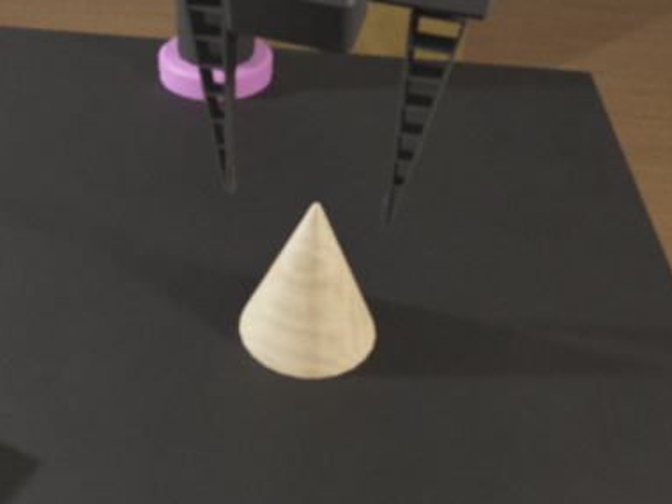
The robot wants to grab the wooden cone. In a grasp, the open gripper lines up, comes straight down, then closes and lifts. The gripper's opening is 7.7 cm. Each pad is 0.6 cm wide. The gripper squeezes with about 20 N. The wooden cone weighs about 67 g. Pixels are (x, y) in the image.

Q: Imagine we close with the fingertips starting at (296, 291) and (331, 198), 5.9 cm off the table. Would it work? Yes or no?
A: Yes
